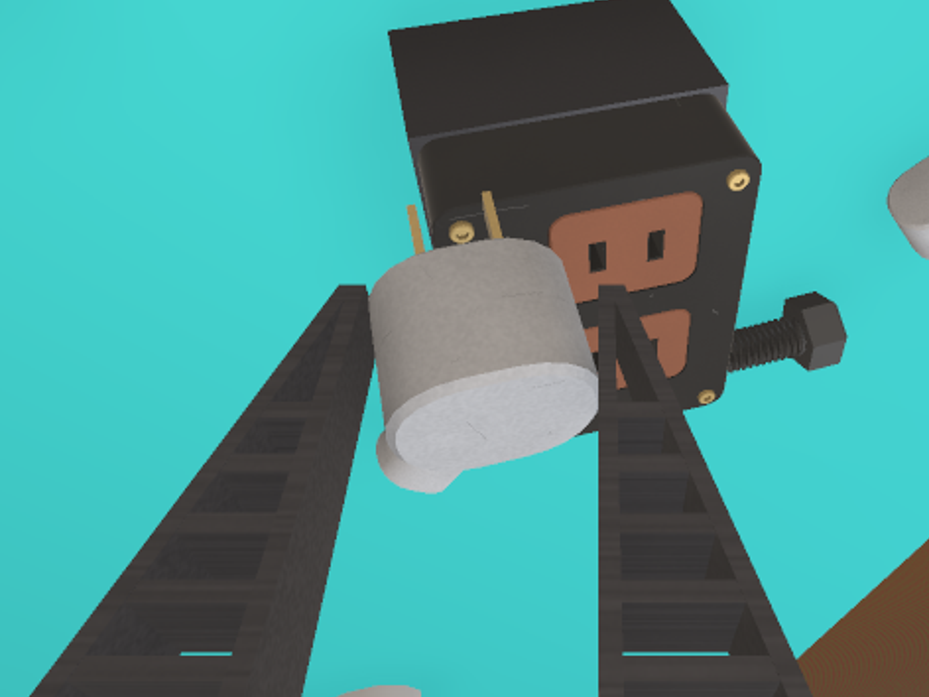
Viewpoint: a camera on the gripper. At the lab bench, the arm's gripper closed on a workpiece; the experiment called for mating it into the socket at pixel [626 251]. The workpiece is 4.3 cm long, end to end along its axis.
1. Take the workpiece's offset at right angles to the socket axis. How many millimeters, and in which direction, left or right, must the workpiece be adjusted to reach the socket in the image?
28.9 mm, right

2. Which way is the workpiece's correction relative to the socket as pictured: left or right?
Right

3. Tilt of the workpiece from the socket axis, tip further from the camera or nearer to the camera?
Nearer

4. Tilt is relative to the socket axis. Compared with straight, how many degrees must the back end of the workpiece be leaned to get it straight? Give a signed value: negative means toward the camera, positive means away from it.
-7°

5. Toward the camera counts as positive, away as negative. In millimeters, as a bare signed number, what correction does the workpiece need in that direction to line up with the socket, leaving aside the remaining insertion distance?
-31.3

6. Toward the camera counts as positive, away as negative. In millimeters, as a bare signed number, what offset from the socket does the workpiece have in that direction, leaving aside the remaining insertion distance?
31.3

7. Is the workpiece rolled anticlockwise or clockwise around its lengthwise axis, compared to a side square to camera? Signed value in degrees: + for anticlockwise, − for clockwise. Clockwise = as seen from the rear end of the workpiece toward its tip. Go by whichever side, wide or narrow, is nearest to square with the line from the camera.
-2
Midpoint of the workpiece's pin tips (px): [450, 209]
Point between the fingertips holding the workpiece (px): [485, 310]
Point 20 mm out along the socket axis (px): [656, 321]
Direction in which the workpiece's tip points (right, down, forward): [-0.26, -0.79, 0.56]

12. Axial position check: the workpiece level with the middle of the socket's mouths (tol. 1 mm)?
No
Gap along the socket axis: 7.0 mm
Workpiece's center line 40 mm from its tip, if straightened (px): [491, 391]
